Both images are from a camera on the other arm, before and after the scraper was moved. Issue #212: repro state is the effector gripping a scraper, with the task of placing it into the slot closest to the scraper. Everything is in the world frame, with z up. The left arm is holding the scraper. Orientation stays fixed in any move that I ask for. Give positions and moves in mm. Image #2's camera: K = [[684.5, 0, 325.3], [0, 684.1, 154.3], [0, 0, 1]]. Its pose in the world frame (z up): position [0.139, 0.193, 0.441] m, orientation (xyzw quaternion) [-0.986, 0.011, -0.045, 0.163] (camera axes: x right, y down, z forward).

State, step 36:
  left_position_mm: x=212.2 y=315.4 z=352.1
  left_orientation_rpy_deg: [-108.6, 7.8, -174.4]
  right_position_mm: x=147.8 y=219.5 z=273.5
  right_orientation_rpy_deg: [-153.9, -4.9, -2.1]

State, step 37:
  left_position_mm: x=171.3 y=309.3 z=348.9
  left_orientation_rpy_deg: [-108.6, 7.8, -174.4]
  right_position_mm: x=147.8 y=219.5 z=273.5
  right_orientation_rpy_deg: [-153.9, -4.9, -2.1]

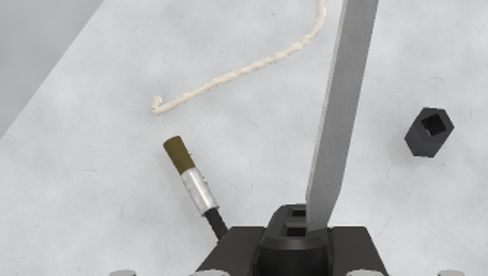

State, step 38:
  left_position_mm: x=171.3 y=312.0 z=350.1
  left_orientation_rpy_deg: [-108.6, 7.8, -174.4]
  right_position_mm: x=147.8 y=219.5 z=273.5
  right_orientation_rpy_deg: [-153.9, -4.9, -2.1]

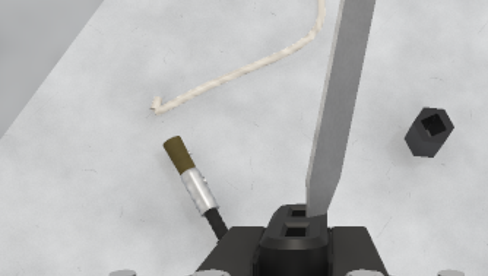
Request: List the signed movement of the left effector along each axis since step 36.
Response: x=-40.9 y=-3.4 z=-2.0
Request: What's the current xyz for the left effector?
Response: x=171.3 y=312.0 z=350.1
